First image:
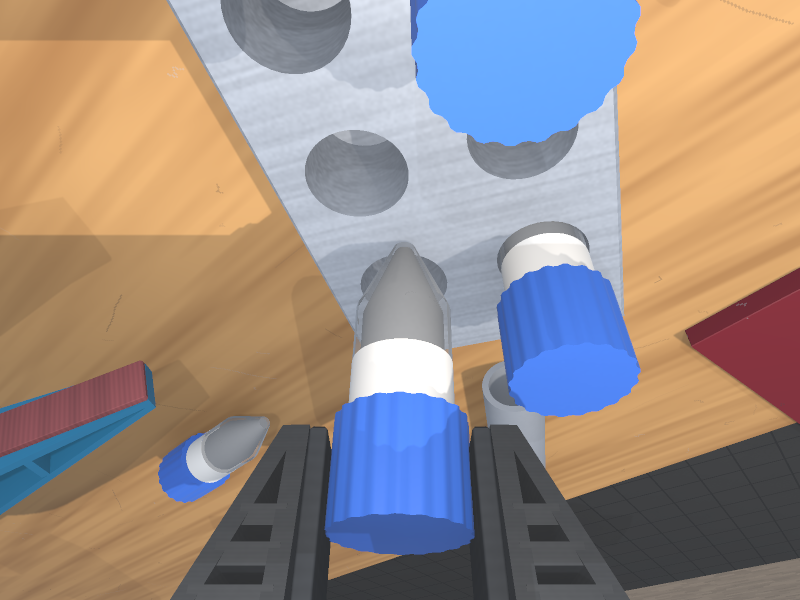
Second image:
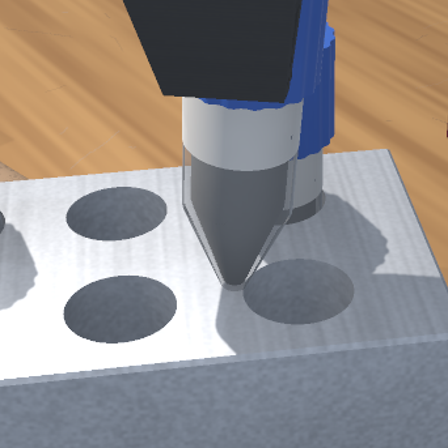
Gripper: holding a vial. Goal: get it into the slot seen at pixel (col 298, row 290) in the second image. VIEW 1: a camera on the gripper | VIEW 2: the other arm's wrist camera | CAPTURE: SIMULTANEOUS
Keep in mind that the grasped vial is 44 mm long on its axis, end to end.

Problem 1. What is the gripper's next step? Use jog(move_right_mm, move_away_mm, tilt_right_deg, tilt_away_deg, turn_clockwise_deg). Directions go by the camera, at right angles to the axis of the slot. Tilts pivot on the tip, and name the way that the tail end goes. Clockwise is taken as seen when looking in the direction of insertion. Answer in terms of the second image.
jog(8.5, -1.7, -6, 2, 0)
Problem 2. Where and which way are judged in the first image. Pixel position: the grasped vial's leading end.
[404, 249]
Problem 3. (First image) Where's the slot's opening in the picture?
[403, 285]
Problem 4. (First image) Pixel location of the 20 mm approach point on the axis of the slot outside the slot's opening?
[404, 384]
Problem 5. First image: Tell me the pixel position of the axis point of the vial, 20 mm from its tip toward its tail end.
[402, 357]
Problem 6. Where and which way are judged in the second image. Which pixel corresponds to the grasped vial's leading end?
[233, 283]
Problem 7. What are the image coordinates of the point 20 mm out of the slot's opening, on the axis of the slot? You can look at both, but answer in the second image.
[295, 152]
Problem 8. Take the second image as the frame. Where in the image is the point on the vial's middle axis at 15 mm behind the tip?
[238, 185]
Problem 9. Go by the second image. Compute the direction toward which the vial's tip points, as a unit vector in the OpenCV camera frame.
[-0.08, 0.70, 0.71]
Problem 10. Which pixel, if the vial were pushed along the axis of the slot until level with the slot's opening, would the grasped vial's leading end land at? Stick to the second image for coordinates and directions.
[233, 285]
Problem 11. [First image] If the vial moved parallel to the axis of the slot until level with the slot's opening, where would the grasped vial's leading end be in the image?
[404, 247]
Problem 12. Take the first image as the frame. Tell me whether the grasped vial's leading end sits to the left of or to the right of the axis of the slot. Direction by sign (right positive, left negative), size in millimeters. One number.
0.1
